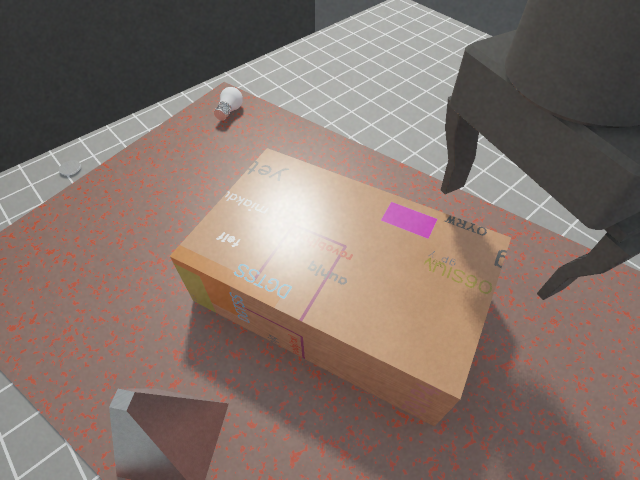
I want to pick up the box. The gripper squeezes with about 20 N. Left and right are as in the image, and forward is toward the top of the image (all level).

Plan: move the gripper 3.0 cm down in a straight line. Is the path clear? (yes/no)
yes
